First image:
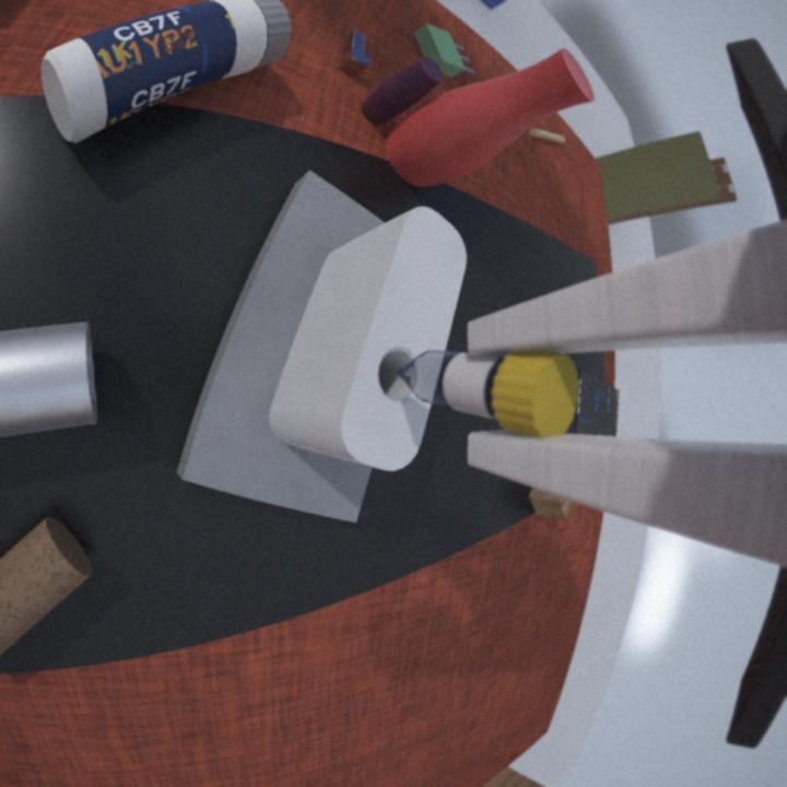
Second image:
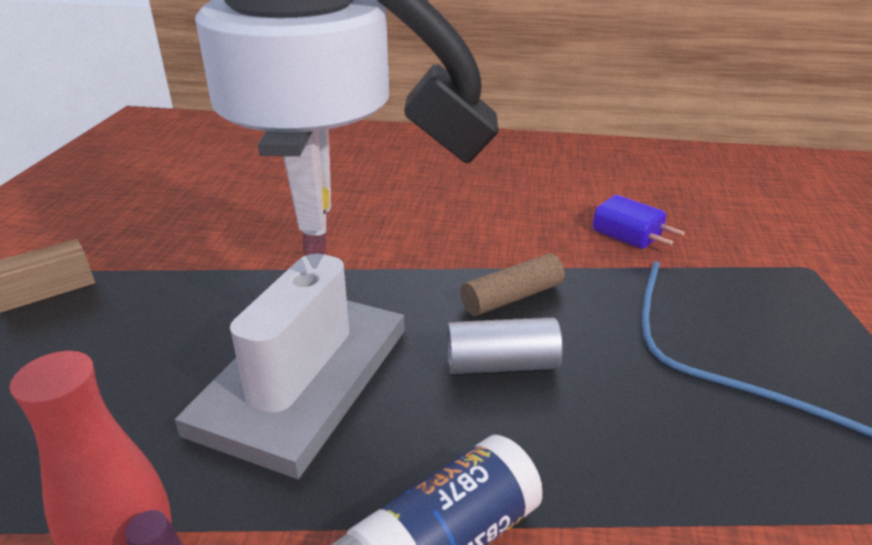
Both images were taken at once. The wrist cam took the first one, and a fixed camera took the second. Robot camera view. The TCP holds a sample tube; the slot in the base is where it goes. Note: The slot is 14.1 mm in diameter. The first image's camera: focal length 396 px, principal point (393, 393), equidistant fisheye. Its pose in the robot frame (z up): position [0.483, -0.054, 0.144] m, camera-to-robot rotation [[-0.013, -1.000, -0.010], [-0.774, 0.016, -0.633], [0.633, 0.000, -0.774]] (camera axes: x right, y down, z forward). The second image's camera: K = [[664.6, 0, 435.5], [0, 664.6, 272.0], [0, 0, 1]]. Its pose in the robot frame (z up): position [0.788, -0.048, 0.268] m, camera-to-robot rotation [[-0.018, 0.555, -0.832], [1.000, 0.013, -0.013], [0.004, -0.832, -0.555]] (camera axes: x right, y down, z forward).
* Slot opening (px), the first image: (400, 375)
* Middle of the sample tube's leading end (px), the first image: (403, 371)
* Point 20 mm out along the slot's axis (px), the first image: (455, 372)
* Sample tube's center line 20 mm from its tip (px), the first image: (459, 381)
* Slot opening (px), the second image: (305, 278)
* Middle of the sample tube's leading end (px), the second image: (314, 267)
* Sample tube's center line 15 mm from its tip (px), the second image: (314, 242)
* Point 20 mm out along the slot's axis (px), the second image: (301, 248)
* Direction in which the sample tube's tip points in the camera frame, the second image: [-0.08, 0.90, 0.44]
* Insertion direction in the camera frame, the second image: [0.00, 0.83, 0.56]
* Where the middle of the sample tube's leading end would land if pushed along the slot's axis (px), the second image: (315, 279)
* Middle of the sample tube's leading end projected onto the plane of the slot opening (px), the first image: (383, 373)
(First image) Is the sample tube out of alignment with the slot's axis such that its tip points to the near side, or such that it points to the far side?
Far side
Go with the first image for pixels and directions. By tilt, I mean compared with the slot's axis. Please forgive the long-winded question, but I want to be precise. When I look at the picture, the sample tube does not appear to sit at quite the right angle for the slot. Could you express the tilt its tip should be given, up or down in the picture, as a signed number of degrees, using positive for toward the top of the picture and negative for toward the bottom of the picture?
-8°
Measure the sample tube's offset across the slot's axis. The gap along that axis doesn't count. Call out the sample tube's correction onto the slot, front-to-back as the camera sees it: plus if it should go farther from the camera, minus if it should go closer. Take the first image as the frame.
+6.0 mm
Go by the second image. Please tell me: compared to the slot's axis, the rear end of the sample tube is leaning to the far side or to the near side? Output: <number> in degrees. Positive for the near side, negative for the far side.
-7
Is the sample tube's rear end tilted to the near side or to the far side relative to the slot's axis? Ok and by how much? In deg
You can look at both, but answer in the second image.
Far side, 7 deg
